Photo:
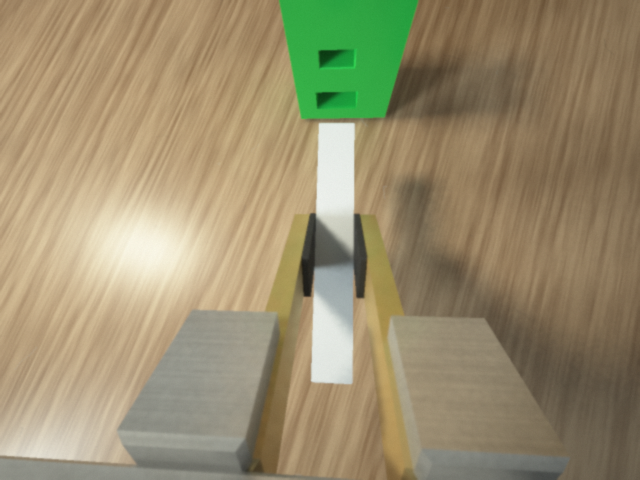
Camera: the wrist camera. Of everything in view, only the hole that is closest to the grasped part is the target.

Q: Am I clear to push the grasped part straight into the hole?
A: Yes. It's lined up and straight, so guide it straight in.
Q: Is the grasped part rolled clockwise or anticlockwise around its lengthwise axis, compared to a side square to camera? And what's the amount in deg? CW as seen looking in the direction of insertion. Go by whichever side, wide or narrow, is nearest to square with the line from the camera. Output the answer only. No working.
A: 0°
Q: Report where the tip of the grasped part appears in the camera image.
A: [336, 128]
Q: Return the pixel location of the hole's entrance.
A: [337, 59]
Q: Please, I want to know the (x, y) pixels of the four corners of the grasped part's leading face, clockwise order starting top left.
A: [320, 123], [352, 122], [351, 132], [321, 132]
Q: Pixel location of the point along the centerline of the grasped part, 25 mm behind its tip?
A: [335, 191]
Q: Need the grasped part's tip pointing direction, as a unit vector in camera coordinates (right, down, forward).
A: [0.03, -0.99, 0.17]
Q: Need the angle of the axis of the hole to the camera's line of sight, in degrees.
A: 47
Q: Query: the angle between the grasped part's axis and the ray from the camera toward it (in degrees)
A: 58
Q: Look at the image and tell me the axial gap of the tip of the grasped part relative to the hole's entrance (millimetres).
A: 29
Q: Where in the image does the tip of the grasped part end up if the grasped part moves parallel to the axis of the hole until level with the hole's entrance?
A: [337, 59]
